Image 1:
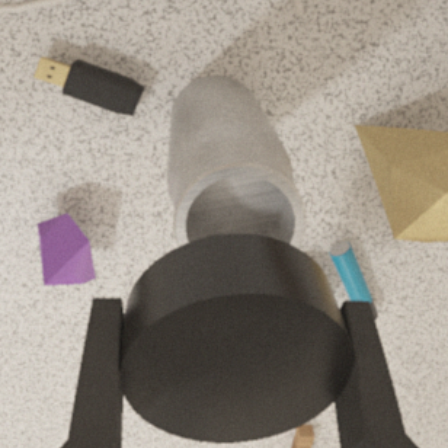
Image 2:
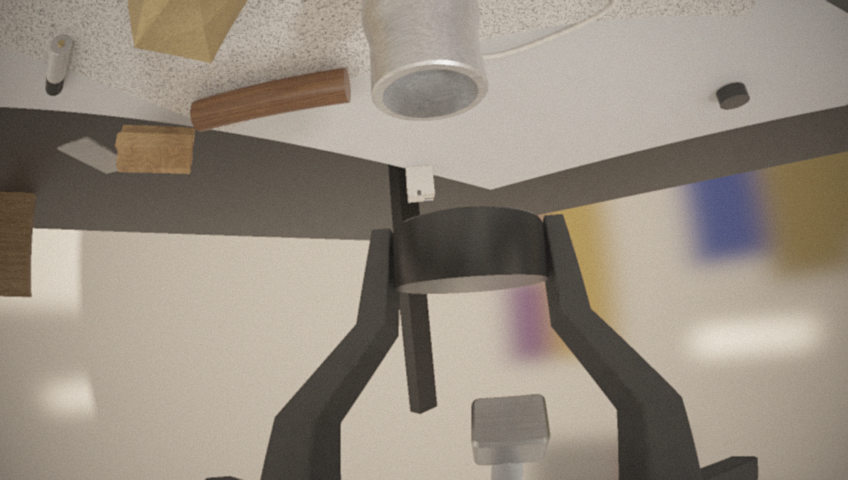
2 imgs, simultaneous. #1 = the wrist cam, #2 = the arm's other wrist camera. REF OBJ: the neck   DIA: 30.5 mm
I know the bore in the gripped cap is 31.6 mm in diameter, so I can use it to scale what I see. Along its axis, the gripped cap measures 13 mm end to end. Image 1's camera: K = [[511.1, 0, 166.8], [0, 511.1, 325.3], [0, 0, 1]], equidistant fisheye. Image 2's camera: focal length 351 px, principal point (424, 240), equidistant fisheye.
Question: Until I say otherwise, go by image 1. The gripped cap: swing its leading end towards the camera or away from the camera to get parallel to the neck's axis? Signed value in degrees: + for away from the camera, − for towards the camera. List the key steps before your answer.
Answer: If it were straight, the gripped cap would be seen about 38° from end-on
It's seen about 45° from end-on
Its tail end leans 45 - 38 = 7° away from the camera, so its leading end points towards the camera
Final answer: 7
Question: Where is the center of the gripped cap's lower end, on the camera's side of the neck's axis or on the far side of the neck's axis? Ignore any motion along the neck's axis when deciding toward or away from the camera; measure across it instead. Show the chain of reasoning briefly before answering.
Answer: Image 1: leading end at (230, 319), neck at (240, 226)
Image 2: leading end at (467, 230), neck at (430, 96)
Let g be the gap along the axis, d the offset away from image 1's camera, and s the offset to the right in image 1
s ≈ -4.8 mm
In image 1 it looks 14.5 mm out along the axis: 0.47 g + 0.88 d + 0.04 s = 14.5
In image 2 it looks 31.2 mm out along the axis: 0.86 g - 0.48 d + 0.15 s = 31.2
Solving: g = 35.8 mm, d = -2.4 mm
Final answer: Camera's side
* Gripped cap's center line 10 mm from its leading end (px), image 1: (236, 365)
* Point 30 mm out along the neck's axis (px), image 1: (256, 305)
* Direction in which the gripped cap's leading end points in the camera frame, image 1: [0.00, -0.71, 0.70]
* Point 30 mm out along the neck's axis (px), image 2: (442, 208)
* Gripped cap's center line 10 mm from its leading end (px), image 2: (470, 272)
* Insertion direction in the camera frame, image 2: [-0.09, -0.99, 0.12]
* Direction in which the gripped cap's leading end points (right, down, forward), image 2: [-0.04, -0.97, 0.24]
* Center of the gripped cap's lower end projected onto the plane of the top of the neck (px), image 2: (450, 95)
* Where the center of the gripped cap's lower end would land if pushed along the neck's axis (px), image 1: (218, 221)
